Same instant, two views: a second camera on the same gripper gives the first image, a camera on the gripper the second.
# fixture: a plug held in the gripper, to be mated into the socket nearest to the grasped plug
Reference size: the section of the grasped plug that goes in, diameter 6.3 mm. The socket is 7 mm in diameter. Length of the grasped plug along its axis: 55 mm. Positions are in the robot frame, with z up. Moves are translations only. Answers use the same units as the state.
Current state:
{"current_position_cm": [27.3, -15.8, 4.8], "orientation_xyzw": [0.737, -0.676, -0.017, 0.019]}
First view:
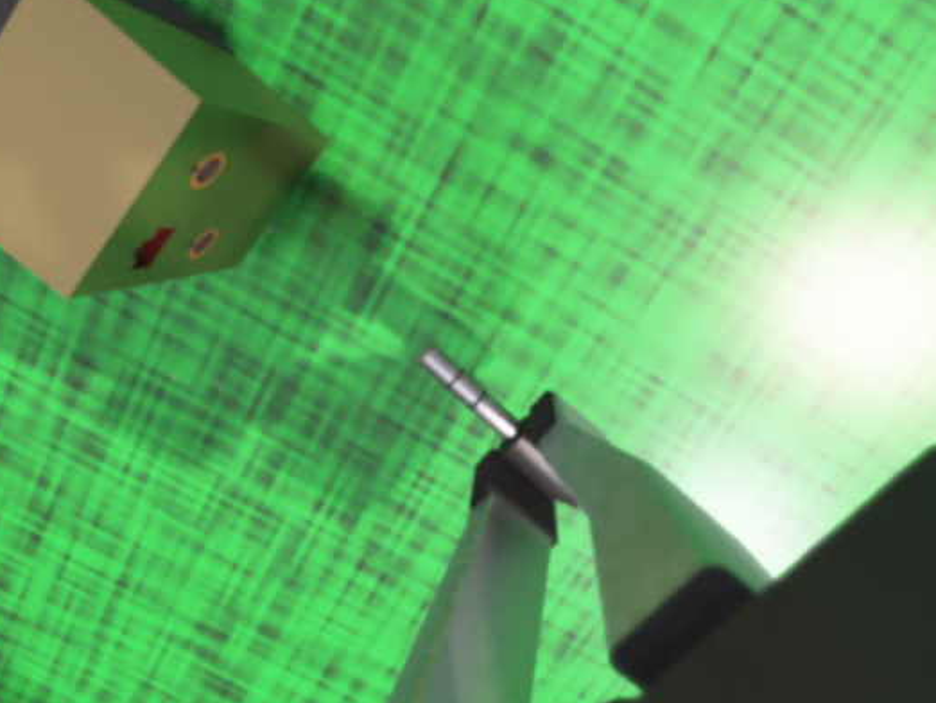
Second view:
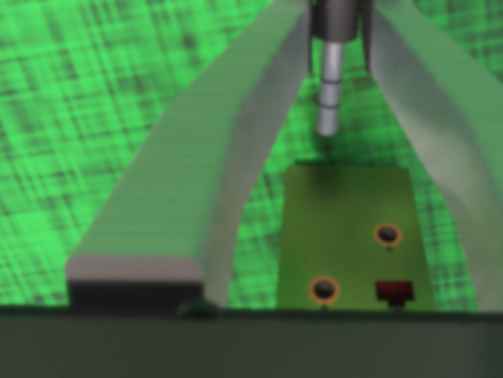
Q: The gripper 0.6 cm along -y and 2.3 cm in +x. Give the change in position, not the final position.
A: [2.3, -0.6, 0.0]
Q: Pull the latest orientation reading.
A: [0.737, -0.676, -0.017, 0.019]
